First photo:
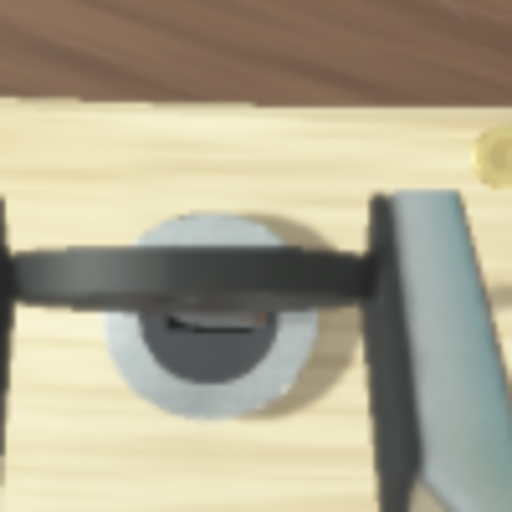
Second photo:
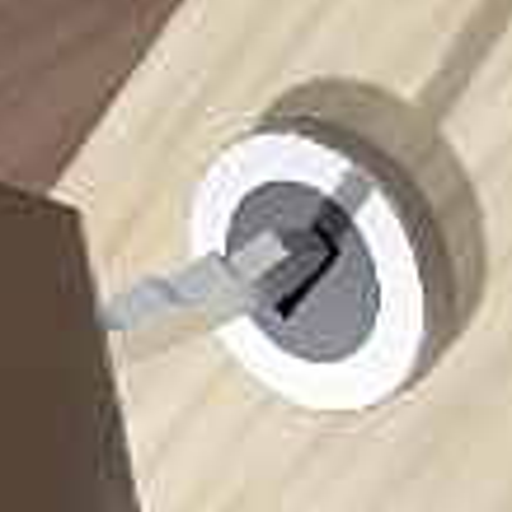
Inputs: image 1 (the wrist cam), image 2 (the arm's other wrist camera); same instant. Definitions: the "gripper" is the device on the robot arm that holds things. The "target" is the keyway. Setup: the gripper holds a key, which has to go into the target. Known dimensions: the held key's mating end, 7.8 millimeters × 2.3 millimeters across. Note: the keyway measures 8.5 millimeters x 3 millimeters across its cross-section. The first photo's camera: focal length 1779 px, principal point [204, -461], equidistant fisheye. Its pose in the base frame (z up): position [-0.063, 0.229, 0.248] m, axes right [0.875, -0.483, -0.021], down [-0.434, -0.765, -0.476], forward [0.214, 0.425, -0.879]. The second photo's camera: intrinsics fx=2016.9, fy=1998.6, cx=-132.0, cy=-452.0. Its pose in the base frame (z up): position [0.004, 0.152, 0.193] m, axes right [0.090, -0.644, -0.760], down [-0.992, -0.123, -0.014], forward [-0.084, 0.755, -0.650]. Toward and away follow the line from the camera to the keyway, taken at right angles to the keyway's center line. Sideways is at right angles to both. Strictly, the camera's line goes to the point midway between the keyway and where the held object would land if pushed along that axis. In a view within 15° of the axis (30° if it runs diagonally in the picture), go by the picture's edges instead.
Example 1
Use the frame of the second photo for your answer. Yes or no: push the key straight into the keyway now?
No. Tilt the key's rear end 3 degrees toward the bottom of the picture and 5 degrees toward the viewer, pivoting on its tip. Move the key 1.0 mm toward the bottom of the picture and 2.4 mm away from the viewer. Then push it straight in.
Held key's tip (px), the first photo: [235, 315]
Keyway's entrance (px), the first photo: [209, 317]
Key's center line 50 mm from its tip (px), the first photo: [180, 278]
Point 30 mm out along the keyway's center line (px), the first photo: [201, 323]
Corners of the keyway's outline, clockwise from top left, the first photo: [166, 301], [252, 303], [252, 332], [165, 330]
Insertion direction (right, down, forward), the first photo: [0.02, 0.41, 0.91]
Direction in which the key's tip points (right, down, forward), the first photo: [0.09, 0.47, 0.88]
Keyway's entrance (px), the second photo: [300, 271]
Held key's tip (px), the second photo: [313, 248]
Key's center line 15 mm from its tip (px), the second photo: [175, 304]
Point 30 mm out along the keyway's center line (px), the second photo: [40, 399]
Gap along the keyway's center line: 0.3 mm
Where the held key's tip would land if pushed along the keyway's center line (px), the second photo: [315, 247]
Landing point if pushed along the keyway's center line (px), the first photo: [235, 315]
